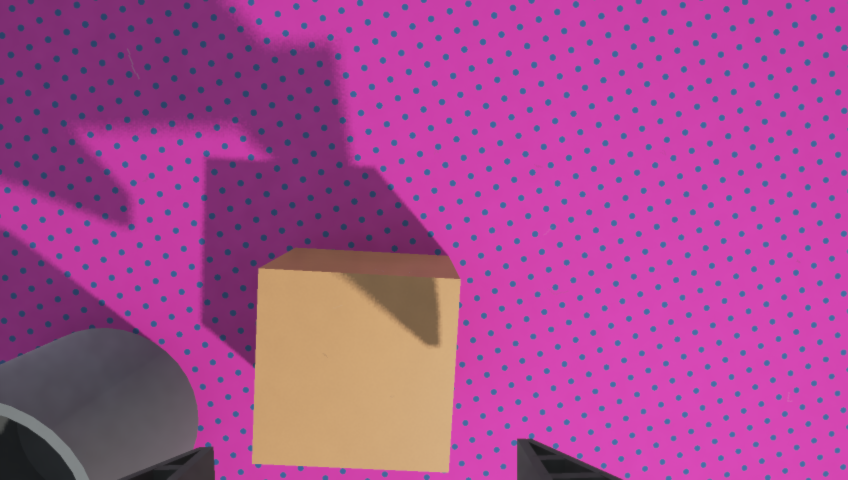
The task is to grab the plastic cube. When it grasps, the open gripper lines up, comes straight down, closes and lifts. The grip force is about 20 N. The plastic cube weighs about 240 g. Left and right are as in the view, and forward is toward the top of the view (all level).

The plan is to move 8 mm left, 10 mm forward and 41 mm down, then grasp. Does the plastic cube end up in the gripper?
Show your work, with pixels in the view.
Open fingertips: (227, 378) and (470, 373)
Their height above the table: 67 mm
Way in: clear.
Between the pads: nothing. They close 3 mm short of it.
Answer: No.

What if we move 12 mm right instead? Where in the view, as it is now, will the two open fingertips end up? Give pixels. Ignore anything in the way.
(260, 468) and (562, 460)

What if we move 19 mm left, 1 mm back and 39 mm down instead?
(192, 418) and (437, 412)

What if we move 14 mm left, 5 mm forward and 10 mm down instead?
(170, 435) and (457, 427)
